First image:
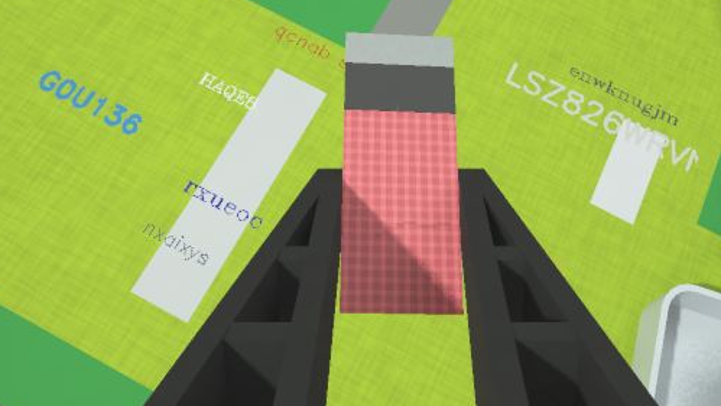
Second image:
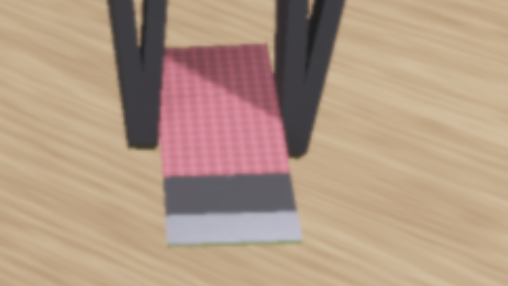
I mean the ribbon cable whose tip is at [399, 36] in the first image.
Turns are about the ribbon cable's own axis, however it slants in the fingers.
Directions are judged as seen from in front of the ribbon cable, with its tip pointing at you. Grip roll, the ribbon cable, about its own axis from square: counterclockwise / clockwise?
counterclockwise
